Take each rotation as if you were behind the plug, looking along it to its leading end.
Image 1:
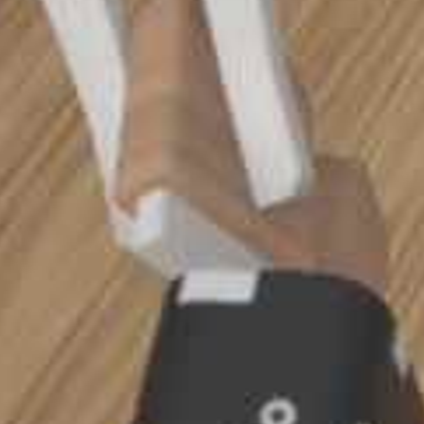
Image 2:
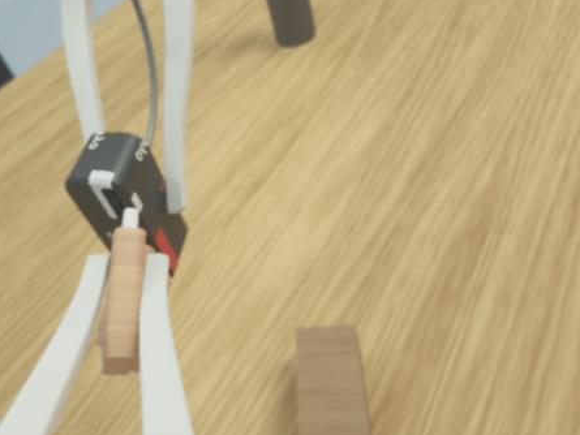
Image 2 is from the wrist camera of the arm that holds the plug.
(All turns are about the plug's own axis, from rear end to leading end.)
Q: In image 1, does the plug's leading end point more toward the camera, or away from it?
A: Toward

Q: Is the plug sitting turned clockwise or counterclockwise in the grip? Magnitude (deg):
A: Clockwise, 11°
